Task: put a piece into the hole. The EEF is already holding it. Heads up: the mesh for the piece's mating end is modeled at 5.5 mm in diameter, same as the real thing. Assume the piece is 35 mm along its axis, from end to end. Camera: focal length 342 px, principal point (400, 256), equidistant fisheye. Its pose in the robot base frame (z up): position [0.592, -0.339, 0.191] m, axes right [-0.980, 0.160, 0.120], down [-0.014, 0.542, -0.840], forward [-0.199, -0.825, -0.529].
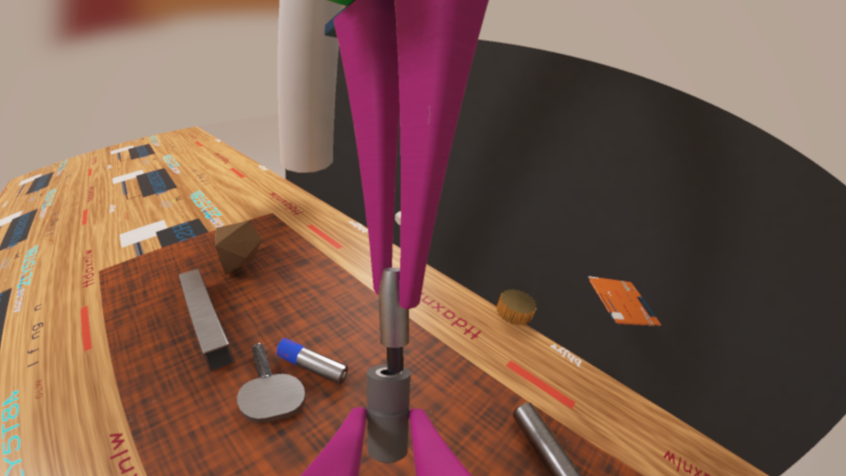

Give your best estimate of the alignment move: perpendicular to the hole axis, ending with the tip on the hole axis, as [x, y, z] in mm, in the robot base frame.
[2.0, -1.4, -0.8]

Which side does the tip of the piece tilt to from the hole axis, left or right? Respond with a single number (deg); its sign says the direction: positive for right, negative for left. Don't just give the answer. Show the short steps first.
Tip at (395, 371)
30 mm back along its center line: (393, 285)
If it were straight, that would be at (397, 283)
The difference has a component of 3.7 px left
At about 3.17 px/mm, that's 3.7 / 3.17 = 1.2 mm
Its tail end leans asin(1.2 / 30) = 2° that way, so its tip points right
Answer: +2

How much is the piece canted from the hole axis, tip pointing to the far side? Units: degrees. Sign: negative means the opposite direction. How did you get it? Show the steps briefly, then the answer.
If it were straight, the piece would be seen about 68° from end-on
It's seen about 62° from end-on
Its tail end leans 68 - 62 = 6° to the near side, so its tip points to the far side
Answer: +6

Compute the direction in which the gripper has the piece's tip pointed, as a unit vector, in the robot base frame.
[-0.06, 0.41, -0.91]

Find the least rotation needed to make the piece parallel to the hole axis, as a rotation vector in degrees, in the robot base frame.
[5, -3, -2]
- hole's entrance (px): (388, 372)
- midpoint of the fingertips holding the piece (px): (395, 299)
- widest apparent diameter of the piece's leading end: 11 px
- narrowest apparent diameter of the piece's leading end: 5 px
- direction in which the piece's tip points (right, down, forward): [0.01, 0.99, 0.15]
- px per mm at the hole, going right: 2.9
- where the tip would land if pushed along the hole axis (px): (395, 373)
